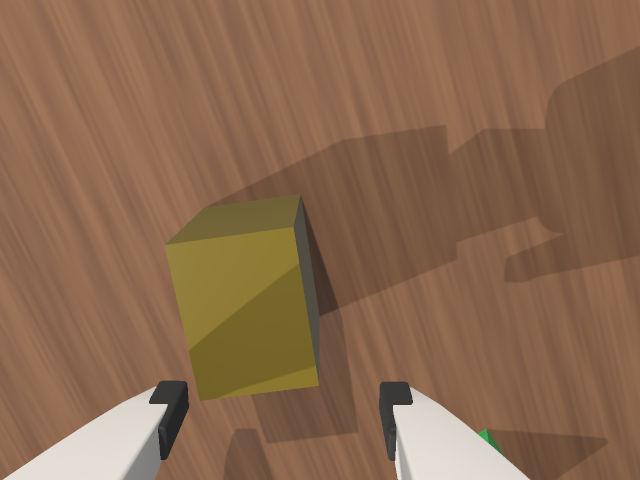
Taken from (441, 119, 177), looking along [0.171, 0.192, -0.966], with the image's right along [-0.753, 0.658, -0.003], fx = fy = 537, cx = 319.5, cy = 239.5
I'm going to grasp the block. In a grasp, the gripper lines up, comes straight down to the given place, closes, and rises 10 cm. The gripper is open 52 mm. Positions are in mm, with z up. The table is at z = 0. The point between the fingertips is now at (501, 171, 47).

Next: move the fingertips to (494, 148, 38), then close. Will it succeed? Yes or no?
Yes

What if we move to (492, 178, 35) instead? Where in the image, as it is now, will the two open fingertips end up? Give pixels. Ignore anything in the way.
(235, 372) and (413, 373)

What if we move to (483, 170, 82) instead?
(203, 432) and (460, 433)

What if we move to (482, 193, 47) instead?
(295, 408) and (484, 409)
